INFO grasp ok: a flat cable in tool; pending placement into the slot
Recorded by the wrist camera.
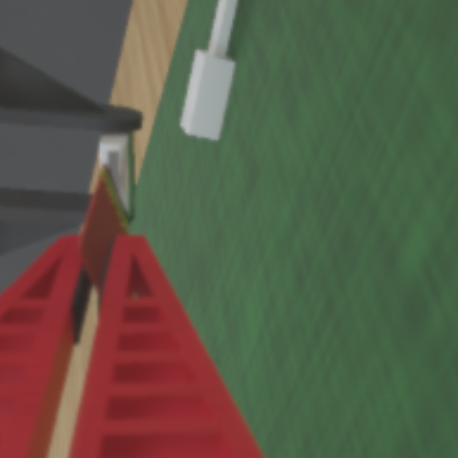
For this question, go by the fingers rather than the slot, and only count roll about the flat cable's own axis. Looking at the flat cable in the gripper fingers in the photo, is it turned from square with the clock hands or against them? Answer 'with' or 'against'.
against
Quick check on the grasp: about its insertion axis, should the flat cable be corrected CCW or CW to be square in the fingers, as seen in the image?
CW
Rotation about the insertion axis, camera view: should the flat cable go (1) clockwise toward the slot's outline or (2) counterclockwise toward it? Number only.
1
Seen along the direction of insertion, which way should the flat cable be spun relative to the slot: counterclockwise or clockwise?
It should be spun clockwise.
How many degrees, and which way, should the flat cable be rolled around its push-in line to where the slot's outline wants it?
20° clockwise.
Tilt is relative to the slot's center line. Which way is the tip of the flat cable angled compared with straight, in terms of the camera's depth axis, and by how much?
Away from the camera, 3°
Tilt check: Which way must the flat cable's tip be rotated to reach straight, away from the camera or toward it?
The tip must be rotated 3° toward the camera.
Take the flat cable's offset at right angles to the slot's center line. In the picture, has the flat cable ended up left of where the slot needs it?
No
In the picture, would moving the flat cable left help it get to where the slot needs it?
Yes
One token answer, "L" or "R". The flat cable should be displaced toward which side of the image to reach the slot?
L
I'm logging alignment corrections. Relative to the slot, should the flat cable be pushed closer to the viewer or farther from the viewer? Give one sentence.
It should be pushed closer to the viewer.
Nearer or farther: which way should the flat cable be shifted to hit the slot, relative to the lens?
Nearer
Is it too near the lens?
No
